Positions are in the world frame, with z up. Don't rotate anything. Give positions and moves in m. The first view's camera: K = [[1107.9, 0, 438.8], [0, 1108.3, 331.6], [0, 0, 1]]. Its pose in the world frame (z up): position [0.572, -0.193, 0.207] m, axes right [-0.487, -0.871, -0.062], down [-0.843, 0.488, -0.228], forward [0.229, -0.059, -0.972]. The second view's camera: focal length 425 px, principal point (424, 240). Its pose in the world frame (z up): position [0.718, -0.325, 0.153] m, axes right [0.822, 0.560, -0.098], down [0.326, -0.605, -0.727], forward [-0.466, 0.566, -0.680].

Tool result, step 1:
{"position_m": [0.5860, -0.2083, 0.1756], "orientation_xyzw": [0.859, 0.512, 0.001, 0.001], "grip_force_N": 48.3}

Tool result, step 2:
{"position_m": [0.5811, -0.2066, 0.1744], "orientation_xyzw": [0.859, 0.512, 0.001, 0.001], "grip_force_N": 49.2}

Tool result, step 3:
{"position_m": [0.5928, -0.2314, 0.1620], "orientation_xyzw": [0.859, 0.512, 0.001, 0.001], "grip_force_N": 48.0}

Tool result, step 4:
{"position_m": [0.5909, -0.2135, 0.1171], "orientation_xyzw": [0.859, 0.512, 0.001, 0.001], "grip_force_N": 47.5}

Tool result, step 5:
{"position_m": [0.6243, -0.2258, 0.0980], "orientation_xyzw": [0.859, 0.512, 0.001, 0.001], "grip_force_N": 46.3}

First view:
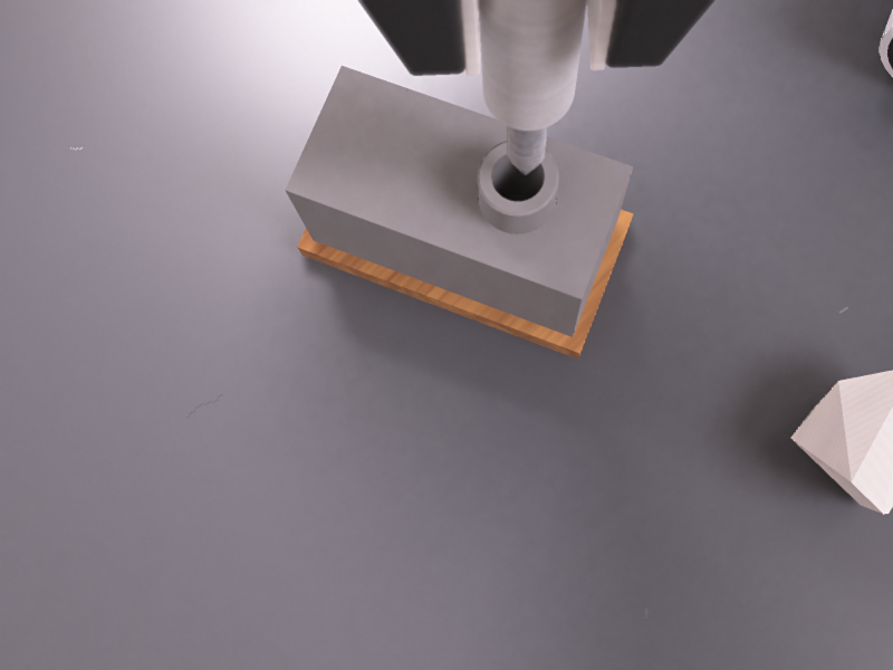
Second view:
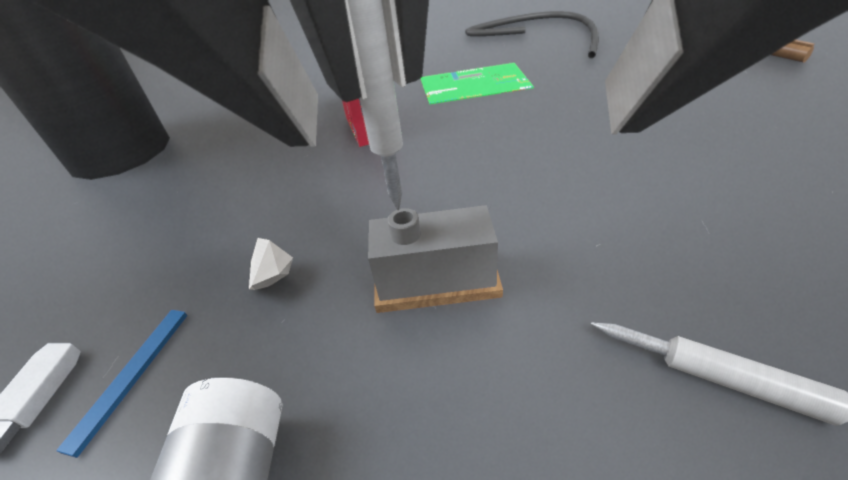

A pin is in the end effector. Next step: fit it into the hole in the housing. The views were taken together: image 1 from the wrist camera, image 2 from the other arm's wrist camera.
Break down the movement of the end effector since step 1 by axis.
[0.0383, -0.0175, -0.0776]

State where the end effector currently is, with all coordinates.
[0.6243, -0.2258, 0.0980]

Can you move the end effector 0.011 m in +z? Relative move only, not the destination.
[0.0000, 0.0000, 0.0110]

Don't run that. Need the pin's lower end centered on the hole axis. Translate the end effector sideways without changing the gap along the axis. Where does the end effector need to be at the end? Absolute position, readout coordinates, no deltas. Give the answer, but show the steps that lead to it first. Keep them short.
Now at [0.6243, -0.2258, 0.0980]
Move by [0.0013, 0.0005, 0.0000]
x: 0.6243 + 0.0013 = 0.6256
y: -0.2258 + 0.0005 = -0.2253
z: 0.0980 + 0.0000 = 0.0980
Answer: [0.6256, -0.2253, 0.0980]
